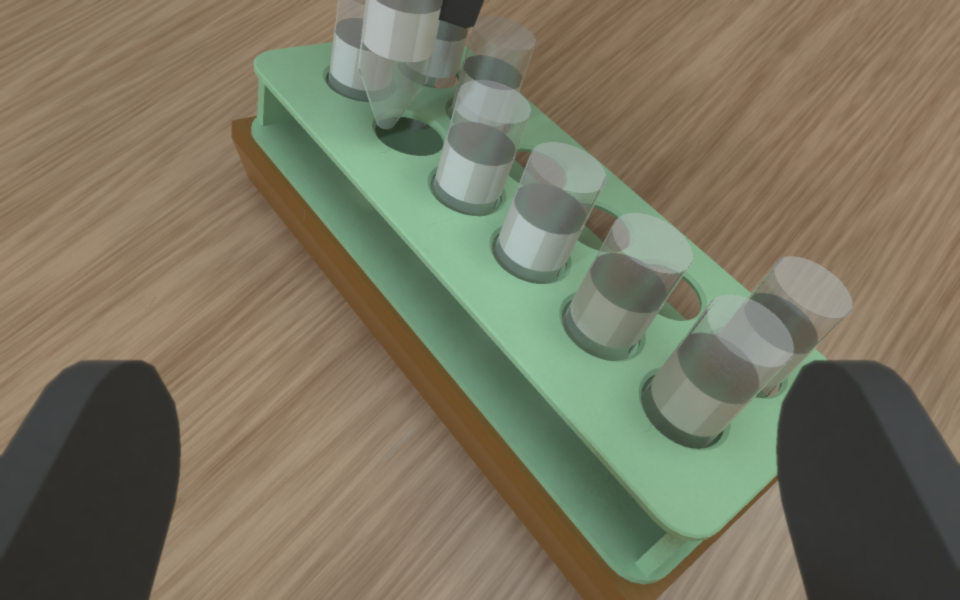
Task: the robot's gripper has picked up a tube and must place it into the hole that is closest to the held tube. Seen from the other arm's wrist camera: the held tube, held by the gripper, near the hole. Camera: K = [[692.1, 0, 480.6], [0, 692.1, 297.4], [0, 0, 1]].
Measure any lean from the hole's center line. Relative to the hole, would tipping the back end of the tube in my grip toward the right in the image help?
Yes

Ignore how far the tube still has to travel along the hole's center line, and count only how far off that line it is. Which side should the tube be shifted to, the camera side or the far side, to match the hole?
The far side, 2.5 mm.

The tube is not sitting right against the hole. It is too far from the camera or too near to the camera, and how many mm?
Too near to the camera, by 2.5 mm.

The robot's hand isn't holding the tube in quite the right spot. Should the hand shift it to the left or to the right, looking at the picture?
It should shift it to the right.

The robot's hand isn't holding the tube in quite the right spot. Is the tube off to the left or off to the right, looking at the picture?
It's off to the left.

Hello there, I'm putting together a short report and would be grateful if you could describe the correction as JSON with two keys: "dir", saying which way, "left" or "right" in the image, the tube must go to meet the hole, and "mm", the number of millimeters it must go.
{"dir": "right", "mm": 6.1}
